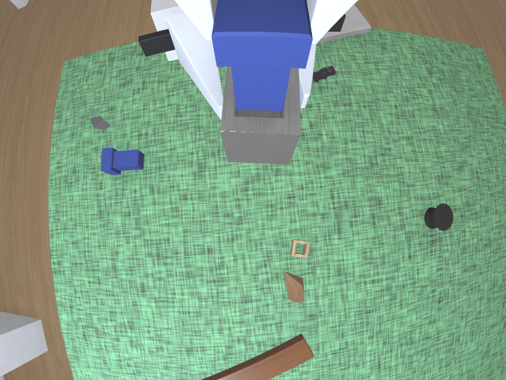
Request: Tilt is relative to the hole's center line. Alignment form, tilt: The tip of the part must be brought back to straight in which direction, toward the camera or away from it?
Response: The tip must be brought back 2.3° away from the camera.
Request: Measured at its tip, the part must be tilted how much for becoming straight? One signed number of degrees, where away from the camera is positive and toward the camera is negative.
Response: +2.3°
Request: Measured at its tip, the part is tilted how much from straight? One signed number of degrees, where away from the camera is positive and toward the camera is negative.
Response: -2.3°
